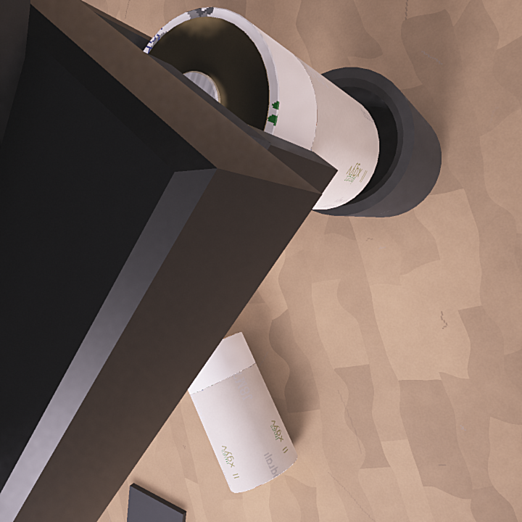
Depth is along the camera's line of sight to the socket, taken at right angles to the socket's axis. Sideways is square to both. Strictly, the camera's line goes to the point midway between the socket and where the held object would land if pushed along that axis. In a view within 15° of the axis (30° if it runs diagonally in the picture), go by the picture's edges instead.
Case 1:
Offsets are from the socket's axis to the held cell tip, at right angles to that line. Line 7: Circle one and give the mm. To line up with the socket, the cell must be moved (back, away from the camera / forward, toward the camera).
Forward, toward the camera, 1 mm

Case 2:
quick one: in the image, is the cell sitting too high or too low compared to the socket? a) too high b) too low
b

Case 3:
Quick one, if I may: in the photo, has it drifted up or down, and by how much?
Down, 4 mm

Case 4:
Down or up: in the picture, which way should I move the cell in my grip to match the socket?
up
